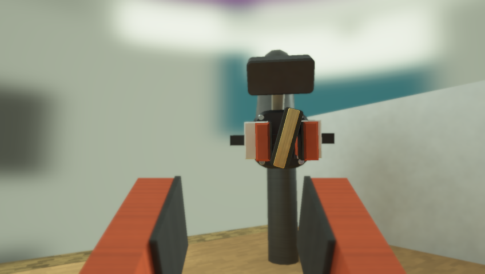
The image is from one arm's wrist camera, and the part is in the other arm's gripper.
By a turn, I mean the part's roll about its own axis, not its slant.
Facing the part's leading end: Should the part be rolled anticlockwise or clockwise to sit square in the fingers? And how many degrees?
anticlockwise, 16°
